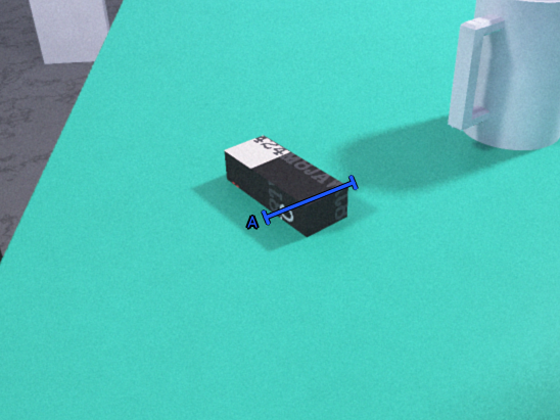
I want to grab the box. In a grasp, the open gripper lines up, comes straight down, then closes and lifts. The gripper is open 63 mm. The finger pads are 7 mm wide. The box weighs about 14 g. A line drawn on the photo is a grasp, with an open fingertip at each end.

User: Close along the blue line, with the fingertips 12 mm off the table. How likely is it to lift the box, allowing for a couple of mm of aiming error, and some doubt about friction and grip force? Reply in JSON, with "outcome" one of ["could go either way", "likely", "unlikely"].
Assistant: {"outcome": "likely"}
